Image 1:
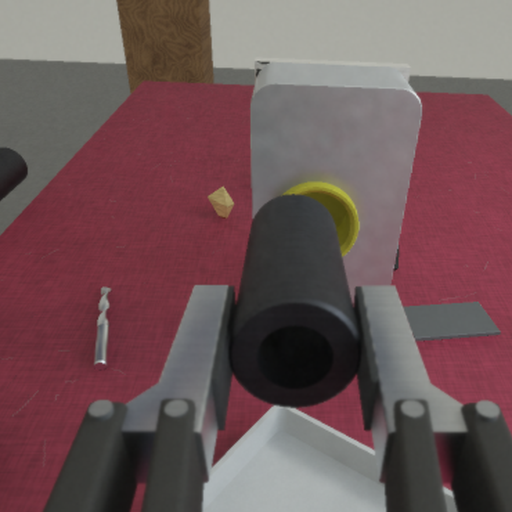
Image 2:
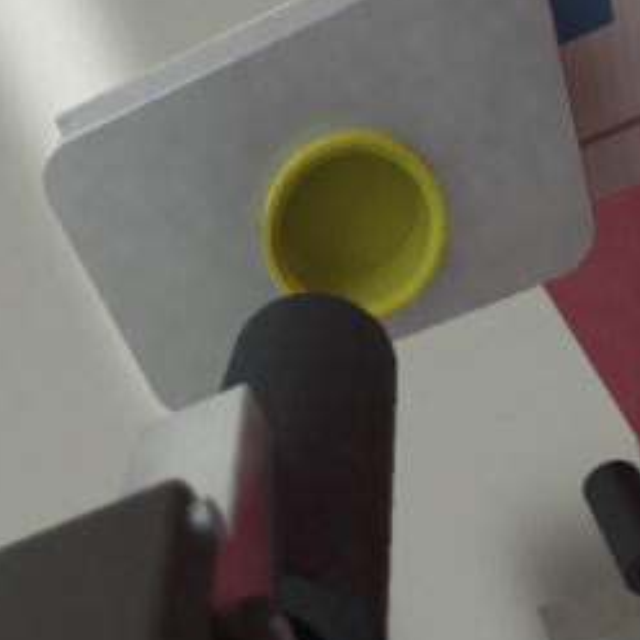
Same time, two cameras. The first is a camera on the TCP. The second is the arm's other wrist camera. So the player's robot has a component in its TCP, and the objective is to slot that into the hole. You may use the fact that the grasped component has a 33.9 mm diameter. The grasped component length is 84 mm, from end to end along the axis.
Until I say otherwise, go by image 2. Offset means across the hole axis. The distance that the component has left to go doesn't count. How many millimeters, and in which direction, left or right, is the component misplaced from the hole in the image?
12.7 mm, left
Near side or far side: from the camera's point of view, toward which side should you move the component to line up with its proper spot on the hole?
Near side
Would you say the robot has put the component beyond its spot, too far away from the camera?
Yes
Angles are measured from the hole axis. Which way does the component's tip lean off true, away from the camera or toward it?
Toward
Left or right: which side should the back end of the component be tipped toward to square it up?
Right
